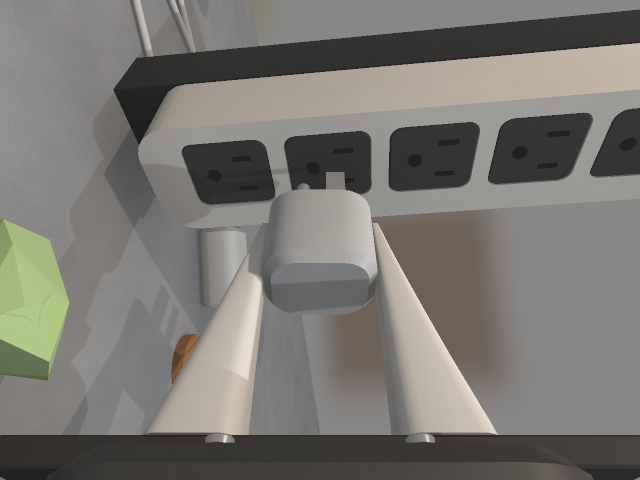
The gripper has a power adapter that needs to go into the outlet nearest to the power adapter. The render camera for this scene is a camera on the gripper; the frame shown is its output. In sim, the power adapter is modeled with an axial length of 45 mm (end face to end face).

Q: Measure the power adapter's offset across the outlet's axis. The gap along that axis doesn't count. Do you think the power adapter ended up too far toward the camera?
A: No

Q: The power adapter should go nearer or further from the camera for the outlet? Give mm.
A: Nearer, 5.8 mm.

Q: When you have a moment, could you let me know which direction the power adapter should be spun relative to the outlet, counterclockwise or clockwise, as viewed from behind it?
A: Counterclockwise

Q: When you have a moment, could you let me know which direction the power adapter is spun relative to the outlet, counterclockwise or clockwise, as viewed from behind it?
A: Clockwise

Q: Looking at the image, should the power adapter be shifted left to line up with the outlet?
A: No
